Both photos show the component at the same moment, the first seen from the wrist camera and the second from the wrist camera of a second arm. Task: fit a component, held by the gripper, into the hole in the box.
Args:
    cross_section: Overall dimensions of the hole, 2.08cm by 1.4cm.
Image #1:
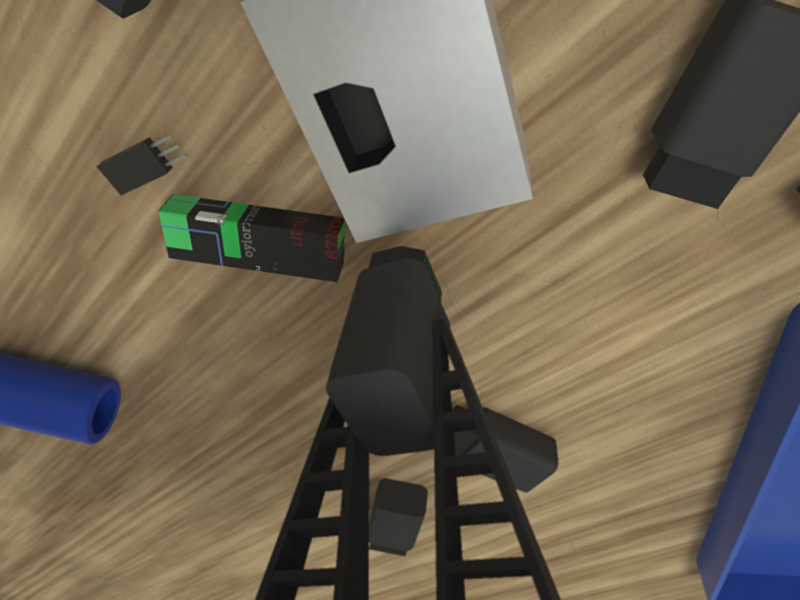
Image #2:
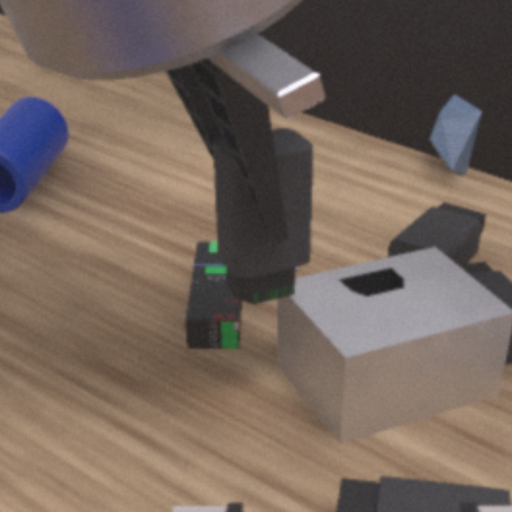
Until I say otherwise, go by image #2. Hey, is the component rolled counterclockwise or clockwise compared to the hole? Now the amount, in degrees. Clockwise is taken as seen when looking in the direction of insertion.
counterclockwise, 1°
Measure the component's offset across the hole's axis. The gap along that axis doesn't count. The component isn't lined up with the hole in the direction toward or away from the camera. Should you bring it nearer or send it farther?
Farther
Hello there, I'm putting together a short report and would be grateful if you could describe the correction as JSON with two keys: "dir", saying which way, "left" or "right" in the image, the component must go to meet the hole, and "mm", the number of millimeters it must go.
{"dir": "right", "mm": 36.0}
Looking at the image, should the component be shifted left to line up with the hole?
No
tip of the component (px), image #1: (410,276)
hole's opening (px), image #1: (357,127)
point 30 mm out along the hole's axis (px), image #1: (330,187)
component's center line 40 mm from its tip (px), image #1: (389,389)
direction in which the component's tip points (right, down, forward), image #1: [0.12, -0.63, 0.76]
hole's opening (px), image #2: (375,282)
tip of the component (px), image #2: (264,290)
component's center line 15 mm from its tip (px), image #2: (264,247)
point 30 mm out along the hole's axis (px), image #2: (382,199)
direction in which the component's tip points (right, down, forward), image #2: [-0.04, 0.77, 0.64]
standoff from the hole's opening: 6.4 mm
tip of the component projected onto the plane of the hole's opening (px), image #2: (264,307)
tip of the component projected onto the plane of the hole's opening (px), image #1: (412,262)
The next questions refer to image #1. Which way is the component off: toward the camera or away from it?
Away from the camera, 33.5 mm.
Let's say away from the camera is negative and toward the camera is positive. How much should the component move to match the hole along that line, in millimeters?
+33.5 mm
